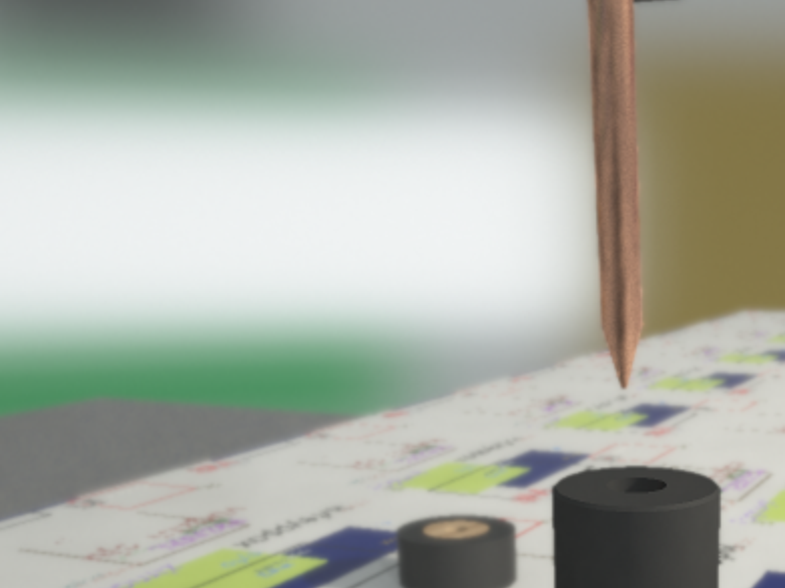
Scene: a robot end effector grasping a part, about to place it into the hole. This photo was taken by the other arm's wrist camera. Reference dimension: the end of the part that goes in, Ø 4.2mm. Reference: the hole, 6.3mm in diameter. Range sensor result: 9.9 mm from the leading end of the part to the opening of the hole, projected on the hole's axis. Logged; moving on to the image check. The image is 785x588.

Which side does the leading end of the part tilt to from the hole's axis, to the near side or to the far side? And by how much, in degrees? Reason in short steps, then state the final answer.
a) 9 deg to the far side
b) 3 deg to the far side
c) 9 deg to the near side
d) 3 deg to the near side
Leading end at (624, 388)
30 mm back along its center line: (612, 57)
If it were straight, that would be at (622, 58)
The difference has a component of 1.5 px to the near side
At about 0.97 px/mm, that's 1.5 / 0.97 = 1.5 mm
Its tail end leans asin(1.5 / 30) = 3° that way, so its leading end points to the far side
Answer: b

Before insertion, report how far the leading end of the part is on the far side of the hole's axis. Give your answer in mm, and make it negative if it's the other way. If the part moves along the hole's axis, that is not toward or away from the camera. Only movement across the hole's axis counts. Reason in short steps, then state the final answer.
Leading end at (624, 388), hole at (636, 485)
Gap along the axis ≈ 9.9 mm
Pushed straight in, it lands at (624, 484)
Its miss has a component of 0.7 px to the far side
Scale that way ≈ 2.41 px/mm
Offset = 0.7 / 2.41 = 0.3 mm
Answer: 0.3

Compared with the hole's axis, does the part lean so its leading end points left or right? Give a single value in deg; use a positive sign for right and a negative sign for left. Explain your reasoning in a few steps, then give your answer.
Leading end at (624, 388)
30 mm back along its center line: (612, 57)
If it were straight, that would be at (622, 58)
The difference has a component of 10.4 px left
At about 11.0 px/mm, that's 10.4 / 11.0 = 0.9 mm
Its tail end leans asin(0.9 / 30) = 2° that way, so its leading end points right
Answer: 2
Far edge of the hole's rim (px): (636, 477)
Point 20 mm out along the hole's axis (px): (636, 284)
